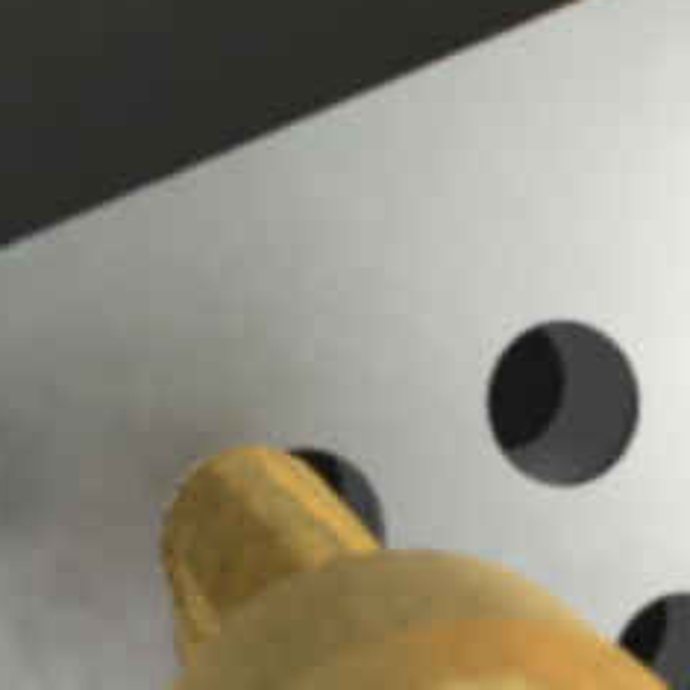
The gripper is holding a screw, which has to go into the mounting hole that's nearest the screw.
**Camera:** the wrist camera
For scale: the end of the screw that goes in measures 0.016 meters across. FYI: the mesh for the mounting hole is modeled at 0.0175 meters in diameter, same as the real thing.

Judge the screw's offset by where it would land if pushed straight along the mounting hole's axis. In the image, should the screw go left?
No

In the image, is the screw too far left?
Yes

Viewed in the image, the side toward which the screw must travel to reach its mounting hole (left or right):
Right

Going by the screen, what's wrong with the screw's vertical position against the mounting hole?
It's high

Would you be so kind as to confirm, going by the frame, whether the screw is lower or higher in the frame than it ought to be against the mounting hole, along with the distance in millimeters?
Higher, 3.9 mm

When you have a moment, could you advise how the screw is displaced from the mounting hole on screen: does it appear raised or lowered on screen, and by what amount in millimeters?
Raised, 3.9 mm
